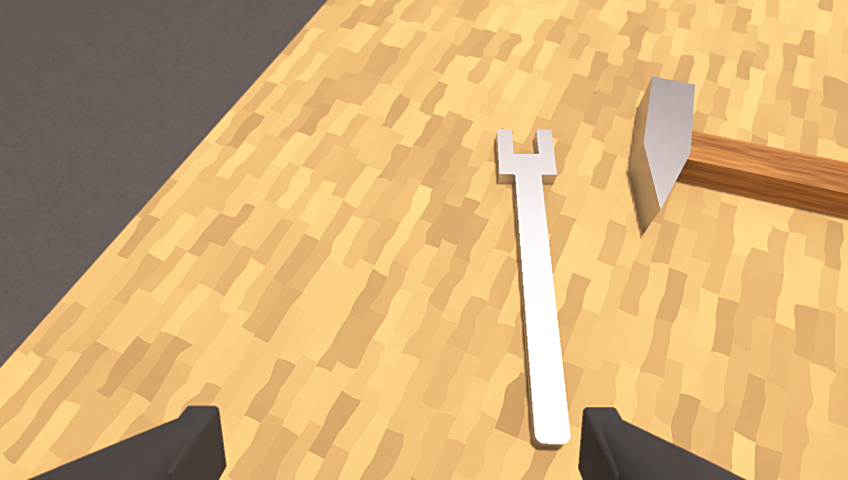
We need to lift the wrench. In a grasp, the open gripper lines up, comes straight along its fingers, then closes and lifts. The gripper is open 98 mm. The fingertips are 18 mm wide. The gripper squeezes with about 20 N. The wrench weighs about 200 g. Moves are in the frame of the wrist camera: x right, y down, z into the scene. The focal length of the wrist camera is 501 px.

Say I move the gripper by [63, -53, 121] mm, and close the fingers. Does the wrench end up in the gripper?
Yes.
